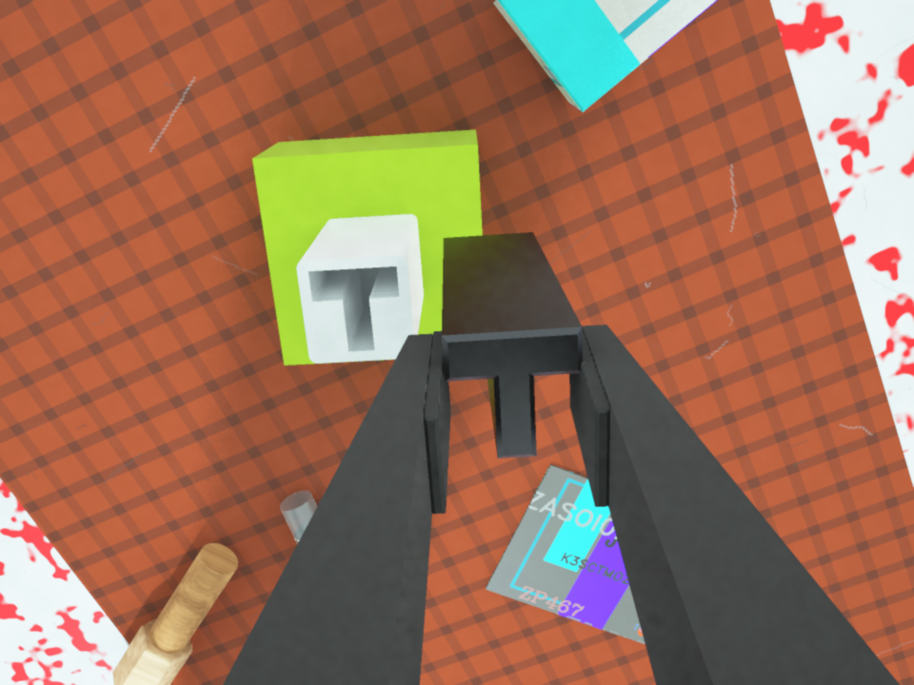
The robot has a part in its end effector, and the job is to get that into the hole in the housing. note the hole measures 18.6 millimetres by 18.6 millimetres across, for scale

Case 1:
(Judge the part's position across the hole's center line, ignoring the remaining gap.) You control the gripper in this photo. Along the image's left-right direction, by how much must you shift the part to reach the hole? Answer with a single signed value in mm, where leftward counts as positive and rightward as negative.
+27 mm
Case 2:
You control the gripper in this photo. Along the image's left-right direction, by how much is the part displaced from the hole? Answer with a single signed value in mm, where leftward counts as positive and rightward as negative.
-27 mm
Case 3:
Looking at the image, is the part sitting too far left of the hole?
No
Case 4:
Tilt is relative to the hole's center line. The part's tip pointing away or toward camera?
away
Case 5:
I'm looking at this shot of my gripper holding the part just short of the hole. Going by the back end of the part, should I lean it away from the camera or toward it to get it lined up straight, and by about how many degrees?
Away from the camera, 3°
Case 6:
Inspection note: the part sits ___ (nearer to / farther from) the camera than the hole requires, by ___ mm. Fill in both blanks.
Nearer to, 12 mm
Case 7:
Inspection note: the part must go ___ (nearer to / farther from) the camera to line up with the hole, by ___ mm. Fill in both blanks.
Farther from, 12 mm
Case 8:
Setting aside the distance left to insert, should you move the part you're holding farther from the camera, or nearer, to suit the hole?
Farther
